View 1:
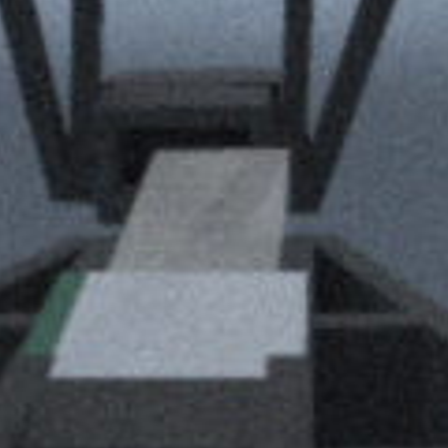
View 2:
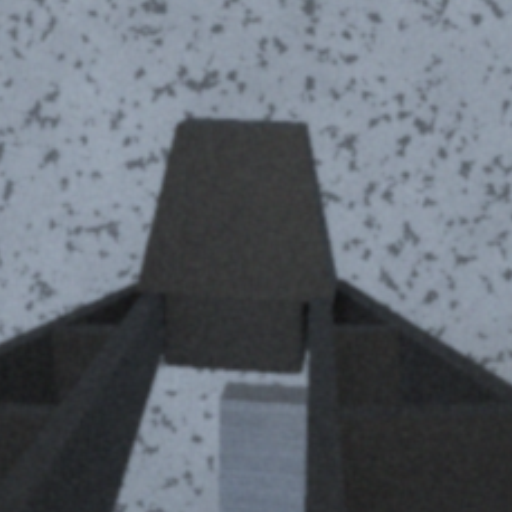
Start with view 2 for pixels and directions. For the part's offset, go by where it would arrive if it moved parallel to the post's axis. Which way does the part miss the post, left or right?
left
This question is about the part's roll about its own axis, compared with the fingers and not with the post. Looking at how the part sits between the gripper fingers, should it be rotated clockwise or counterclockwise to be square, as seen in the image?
Counterclockwise
